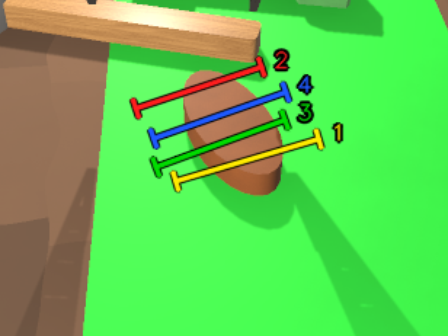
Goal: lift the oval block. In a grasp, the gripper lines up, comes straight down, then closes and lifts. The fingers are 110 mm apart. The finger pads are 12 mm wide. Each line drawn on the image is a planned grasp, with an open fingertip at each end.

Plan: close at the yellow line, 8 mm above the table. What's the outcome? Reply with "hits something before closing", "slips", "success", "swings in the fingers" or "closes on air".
success
